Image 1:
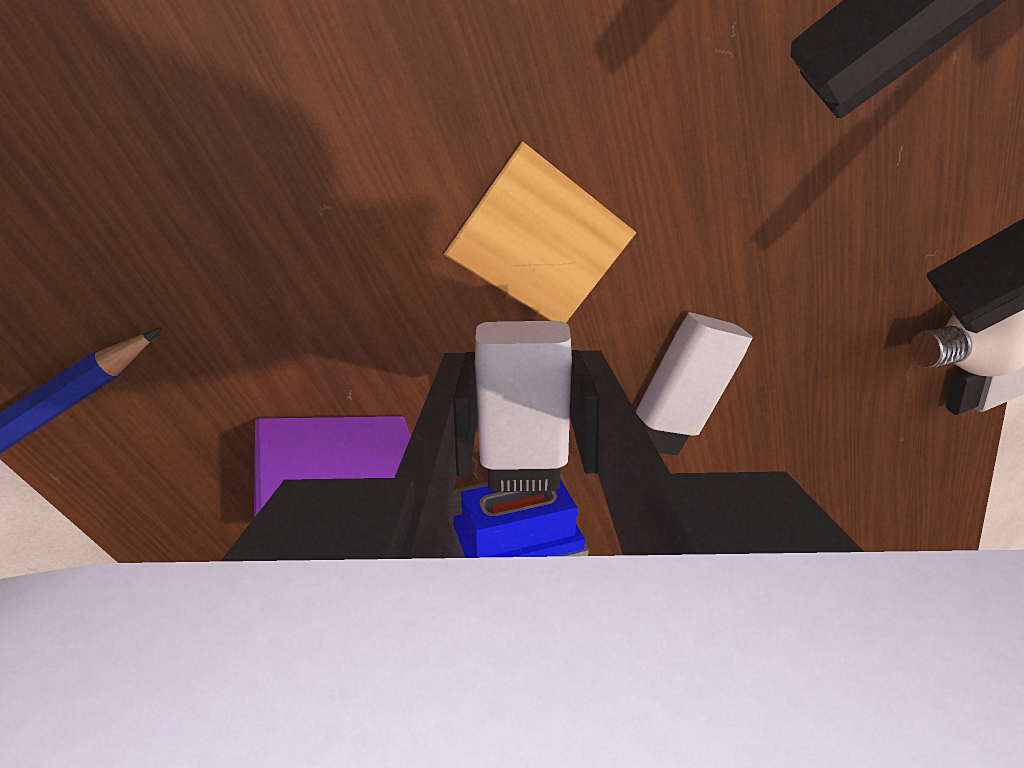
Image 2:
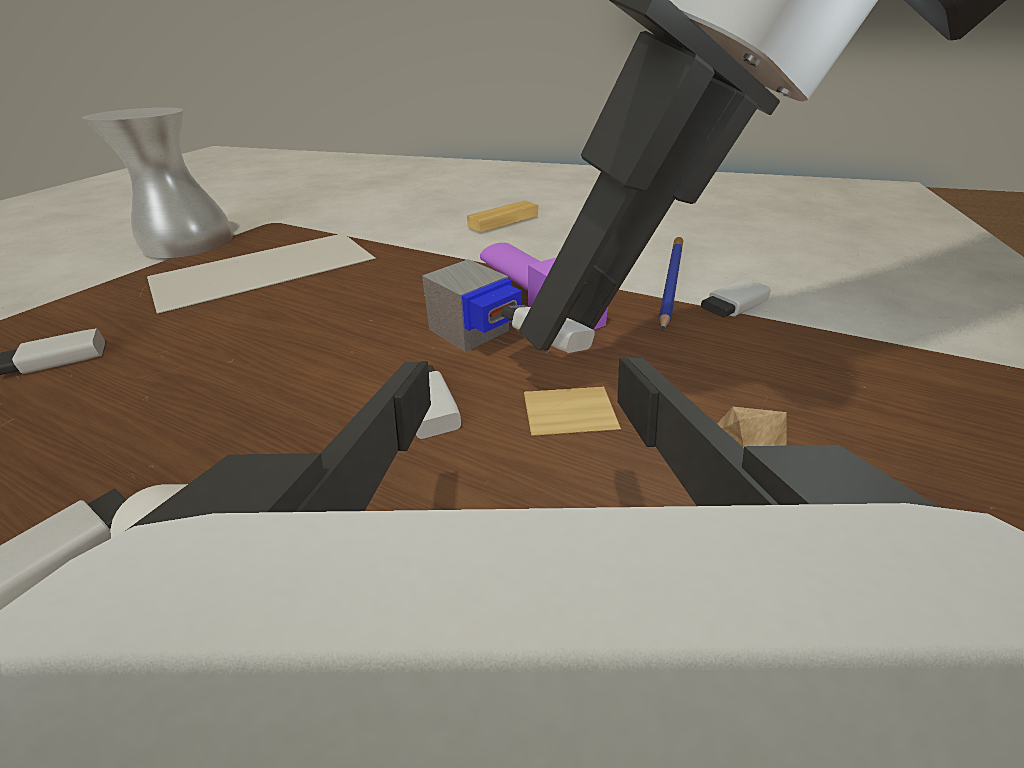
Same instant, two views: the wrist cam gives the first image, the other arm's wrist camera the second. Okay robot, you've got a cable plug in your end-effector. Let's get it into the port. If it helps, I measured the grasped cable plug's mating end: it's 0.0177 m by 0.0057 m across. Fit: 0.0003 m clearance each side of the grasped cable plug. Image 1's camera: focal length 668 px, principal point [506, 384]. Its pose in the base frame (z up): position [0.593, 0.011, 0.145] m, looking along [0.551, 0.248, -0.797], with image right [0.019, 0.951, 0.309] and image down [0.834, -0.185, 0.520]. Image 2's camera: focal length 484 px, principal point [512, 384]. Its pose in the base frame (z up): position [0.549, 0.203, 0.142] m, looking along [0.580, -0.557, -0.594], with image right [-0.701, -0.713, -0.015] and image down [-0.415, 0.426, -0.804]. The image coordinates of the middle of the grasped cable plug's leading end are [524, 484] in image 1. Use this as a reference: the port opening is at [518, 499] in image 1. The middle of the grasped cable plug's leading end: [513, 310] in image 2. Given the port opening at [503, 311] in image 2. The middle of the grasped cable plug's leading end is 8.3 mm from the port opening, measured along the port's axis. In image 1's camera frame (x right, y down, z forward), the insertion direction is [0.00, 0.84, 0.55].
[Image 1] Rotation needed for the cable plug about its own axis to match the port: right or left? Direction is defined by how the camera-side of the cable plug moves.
Right
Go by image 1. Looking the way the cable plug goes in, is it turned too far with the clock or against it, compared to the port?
With it
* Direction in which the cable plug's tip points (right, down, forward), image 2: [-0.70, -0.41, 0.58]
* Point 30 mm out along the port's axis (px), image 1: [520, 403]
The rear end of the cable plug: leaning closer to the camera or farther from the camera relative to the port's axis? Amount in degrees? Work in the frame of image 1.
0.7° closer
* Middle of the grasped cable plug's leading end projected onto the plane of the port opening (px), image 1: [523, 509]
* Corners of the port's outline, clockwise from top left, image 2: [489, 312], [515, 300], [515, 311], [489, 323]
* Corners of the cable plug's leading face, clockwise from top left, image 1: [488, 477], [559, 476], [560, 491], [488, 492]
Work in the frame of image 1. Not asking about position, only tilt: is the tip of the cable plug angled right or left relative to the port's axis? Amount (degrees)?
1.4° right
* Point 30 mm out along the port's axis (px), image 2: [545, 332]
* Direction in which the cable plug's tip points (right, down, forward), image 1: [0.02, 0.83, 0.55]
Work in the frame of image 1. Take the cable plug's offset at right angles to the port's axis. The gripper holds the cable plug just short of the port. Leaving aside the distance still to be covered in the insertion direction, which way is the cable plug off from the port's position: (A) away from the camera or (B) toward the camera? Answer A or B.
B
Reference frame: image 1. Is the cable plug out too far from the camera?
No
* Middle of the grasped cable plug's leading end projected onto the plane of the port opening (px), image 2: [502, 305]
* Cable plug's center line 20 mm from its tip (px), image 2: [543, 324]
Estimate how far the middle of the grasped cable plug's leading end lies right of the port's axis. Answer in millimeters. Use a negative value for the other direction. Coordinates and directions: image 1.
+1.3
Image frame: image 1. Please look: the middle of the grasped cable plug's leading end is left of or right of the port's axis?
Right
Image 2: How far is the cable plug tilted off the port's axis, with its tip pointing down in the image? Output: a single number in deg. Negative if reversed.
+1.1
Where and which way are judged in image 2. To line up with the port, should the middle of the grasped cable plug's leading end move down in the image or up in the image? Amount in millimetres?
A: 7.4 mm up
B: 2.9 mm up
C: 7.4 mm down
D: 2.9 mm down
D
